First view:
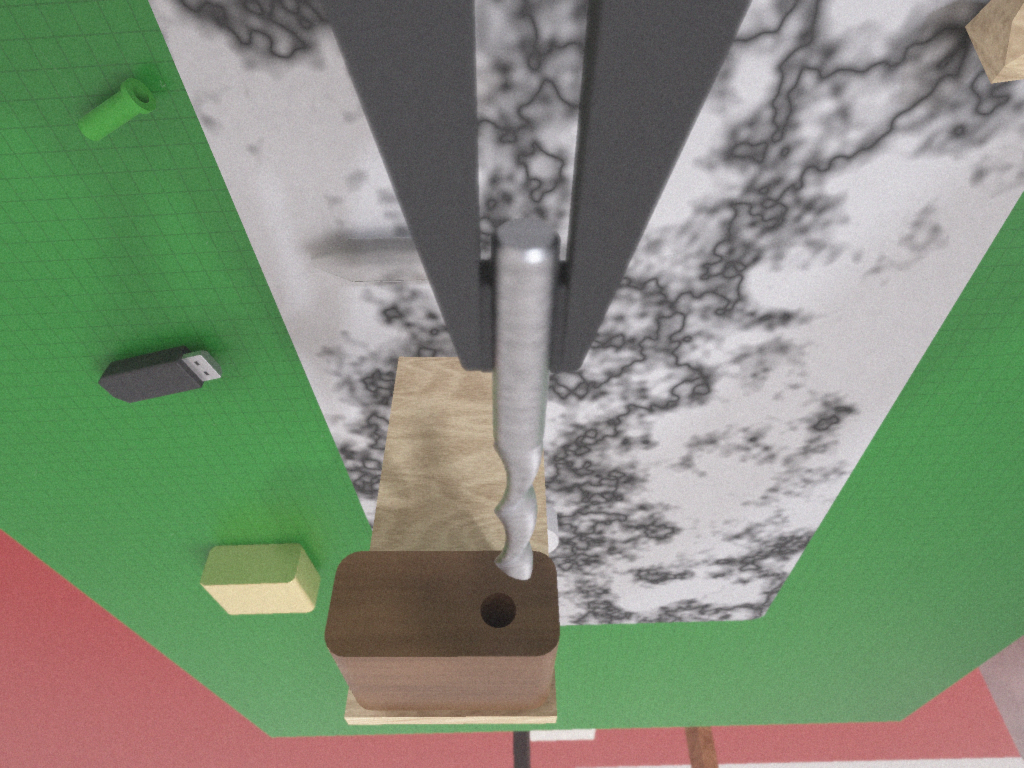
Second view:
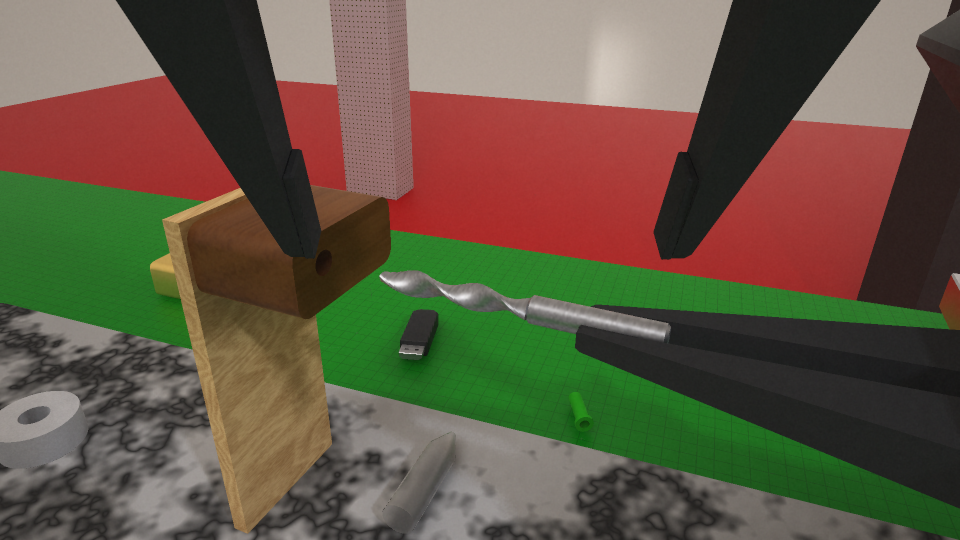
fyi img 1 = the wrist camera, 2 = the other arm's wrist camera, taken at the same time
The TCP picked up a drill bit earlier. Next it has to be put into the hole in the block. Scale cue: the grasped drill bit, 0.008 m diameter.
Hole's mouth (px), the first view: (498, 610)
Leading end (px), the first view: (513, 568)
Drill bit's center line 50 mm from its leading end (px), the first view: (519, 419)
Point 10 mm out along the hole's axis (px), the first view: (498, 592)
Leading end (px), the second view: (386, 277)
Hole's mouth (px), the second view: (323, 262)
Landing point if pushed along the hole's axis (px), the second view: (317, 262)
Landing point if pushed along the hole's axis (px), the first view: (511, 616)
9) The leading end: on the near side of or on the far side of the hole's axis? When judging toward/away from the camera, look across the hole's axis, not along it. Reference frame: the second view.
Near side
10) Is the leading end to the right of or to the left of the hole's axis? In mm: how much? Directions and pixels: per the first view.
Right, 3.2 mm
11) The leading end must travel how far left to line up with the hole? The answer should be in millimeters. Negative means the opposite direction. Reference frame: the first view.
3.2
